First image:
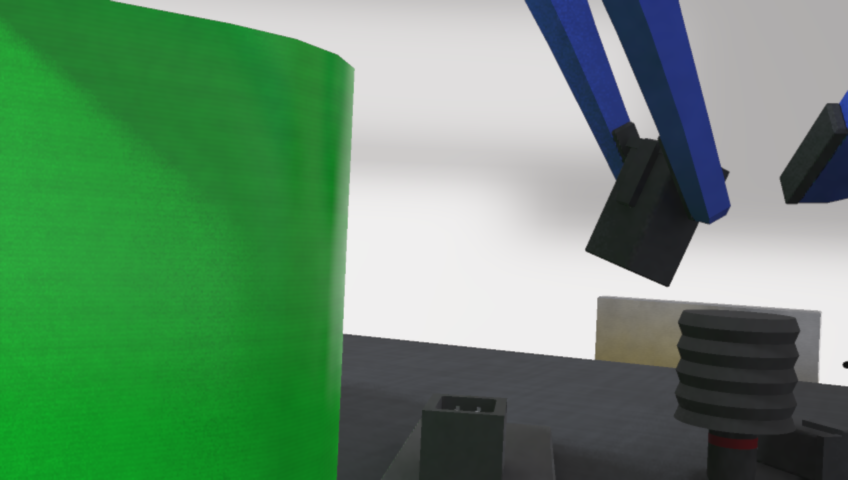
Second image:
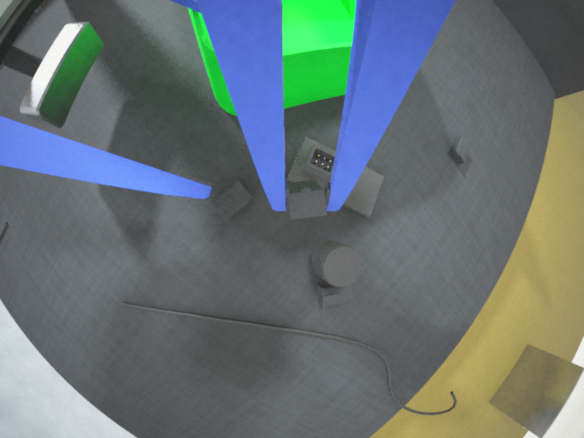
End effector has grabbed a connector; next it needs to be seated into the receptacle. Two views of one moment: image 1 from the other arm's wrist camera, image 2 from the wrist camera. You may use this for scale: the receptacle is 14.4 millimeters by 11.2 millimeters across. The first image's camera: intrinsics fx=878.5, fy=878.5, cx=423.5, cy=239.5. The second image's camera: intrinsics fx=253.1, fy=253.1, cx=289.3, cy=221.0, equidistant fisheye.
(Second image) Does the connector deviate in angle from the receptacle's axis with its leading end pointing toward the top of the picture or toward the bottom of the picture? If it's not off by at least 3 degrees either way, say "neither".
up
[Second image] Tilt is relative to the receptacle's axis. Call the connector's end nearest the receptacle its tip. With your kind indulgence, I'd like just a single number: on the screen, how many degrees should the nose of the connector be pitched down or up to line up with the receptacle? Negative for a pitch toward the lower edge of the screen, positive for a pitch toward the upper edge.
-20°
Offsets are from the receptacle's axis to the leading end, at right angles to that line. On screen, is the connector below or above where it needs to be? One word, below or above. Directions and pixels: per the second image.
below
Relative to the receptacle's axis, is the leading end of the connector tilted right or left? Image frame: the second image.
right
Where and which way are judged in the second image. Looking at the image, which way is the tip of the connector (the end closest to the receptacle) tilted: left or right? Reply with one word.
right
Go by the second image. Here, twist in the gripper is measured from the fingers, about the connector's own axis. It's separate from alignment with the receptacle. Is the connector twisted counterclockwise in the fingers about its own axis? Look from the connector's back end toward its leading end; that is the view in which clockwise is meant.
yes
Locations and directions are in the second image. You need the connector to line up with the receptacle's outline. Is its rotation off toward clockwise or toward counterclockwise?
It's off toward counterclockwise.
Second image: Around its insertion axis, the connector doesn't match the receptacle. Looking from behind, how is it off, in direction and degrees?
Counter-clockwise by 32°
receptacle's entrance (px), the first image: (466, 403)
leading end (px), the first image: (625, 269)
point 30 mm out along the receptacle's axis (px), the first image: (473, 250)
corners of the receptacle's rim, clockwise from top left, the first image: (442, 395), (496, 399), (493, 412), (434, 408)
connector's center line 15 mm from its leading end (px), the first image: (660, 193)
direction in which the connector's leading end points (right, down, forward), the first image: [-0.40, 0.91, 0.06]
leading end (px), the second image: (304, 191)
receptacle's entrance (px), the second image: (323, 160)
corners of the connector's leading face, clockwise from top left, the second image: (289, 182), (317, 179), (319, 199), (292, 203)
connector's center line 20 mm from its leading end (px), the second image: (307, 202)
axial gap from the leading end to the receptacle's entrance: 27.9 mm
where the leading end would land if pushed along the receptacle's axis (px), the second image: (294, 195)
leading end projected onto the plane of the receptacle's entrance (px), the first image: (618, 422)
